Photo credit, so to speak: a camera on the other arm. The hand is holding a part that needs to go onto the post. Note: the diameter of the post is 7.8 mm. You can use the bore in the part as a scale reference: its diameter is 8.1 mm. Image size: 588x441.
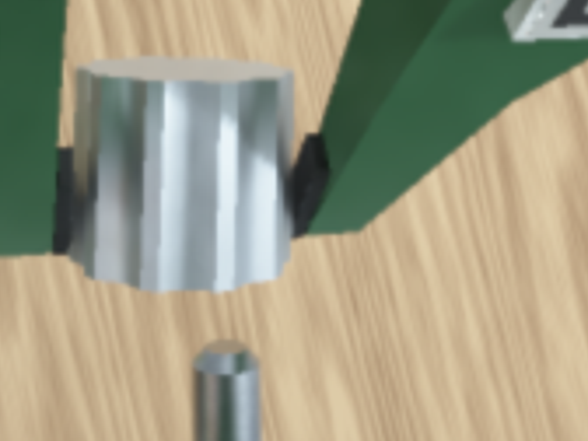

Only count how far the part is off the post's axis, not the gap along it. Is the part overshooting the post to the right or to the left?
left
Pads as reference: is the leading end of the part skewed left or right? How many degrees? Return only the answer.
Left, 3°
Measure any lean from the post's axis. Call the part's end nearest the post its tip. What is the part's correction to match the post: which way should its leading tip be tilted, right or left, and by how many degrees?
Right, 2 degrees
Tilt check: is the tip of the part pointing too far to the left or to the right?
left
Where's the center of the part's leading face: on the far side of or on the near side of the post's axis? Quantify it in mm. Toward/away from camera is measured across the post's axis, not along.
Far side, 5.5 mm
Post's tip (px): (226, 346)
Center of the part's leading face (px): (180, 257)
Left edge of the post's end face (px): (205, 346)
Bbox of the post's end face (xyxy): [205, 339, 247, 354]
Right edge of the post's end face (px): (247, 346)
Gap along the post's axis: 8.0 mm
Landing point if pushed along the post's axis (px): (180, 329)
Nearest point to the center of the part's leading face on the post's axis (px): (225, 271)
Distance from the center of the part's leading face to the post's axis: 7.6 mm
